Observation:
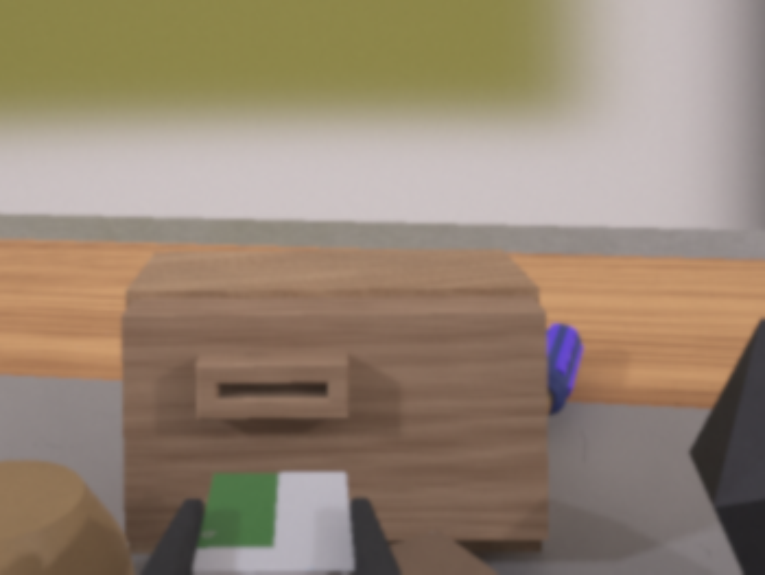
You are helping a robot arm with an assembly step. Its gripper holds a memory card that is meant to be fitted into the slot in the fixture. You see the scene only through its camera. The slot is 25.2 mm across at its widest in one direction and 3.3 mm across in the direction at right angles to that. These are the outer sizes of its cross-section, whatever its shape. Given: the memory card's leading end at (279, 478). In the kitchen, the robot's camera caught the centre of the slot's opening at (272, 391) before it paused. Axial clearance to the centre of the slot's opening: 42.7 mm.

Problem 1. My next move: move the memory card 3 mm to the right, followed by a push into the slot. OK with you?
Not yet. That move goes the wrong way. Shift the memory card 3 mm to the left. Then guide it straight in.
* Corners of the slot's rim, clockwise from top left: (216, 384), (327, 384), (327, 398), (216, 399)
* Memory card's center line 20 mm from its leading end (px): (276, 534)
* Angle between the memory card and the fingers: 0.4°
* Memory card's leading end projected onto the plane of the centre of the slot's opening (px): (285, 392)
